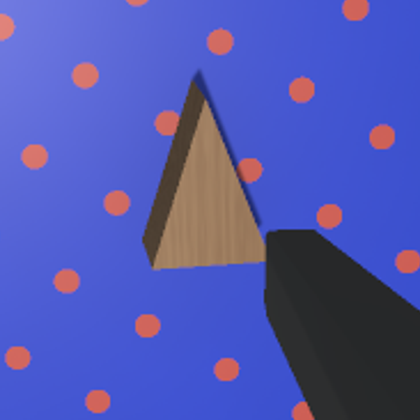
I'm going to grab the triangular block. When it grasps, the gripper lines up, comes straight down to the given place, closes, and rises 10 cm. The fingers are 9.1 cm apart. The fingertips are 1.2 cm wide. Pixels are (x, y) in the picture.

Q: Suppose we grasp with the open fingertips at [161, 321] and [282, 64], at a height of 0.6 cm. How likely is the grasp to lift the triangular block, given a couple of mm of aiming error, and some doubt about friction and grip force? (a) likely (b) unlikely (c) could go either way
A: c
